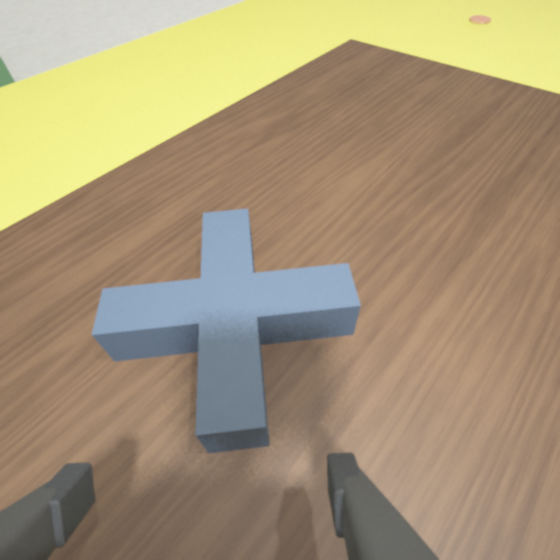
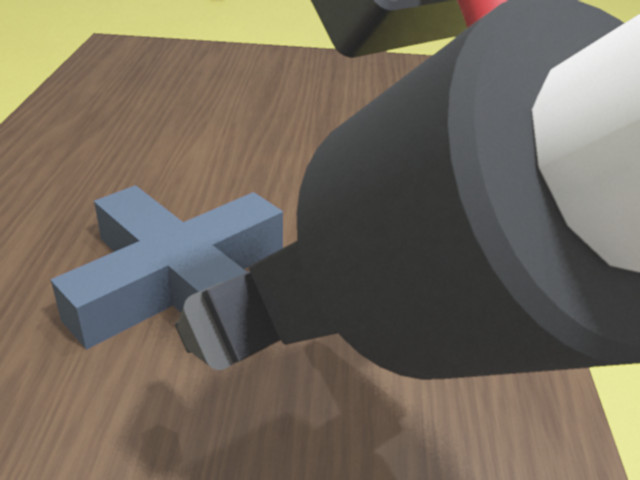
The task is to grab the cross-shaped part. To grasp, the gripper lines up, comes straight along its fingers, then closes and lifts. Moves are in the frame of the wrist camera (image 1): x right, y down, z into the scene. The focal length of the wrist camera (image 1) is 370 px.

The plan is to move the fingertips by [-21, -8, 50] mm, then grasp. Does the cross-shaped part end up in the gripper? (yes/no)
no

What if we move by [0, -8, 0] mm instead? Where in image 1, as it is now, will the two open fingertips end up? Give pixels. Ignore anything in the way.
[94, 453] and [327, 445]

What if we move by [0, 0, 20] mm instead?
[124, 449] and [319, 441]
